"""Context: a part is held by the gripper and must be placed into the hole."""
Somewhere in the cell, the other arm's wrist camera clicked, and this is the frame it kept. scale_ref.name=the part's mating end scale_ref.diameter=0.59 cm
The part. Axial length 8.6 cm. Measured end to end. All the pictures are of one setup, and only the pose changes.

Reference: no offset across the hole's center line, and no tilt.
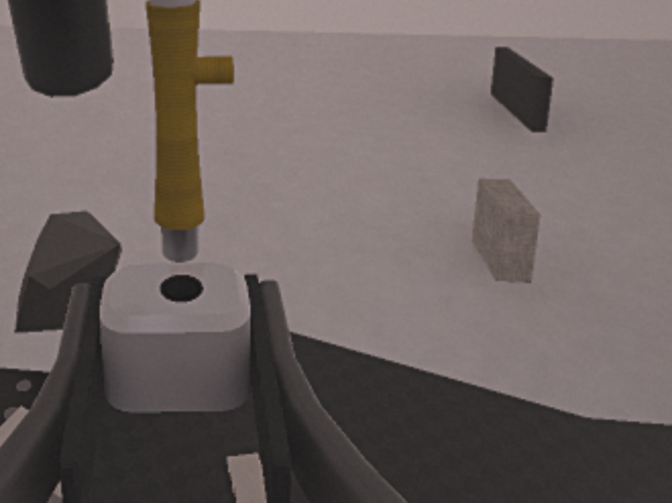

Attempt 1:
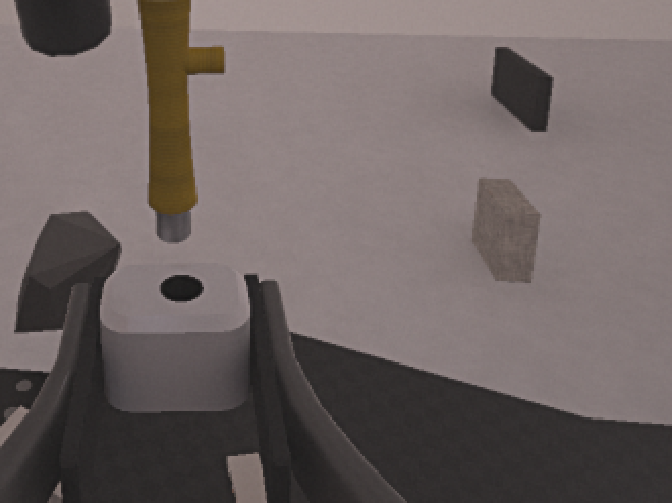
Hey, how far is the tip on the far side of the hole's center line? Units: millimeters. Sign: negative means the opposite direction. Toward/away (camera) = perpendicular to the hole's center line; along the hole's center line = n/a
3.7
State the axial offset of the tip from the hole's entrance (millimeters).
7.7 mm
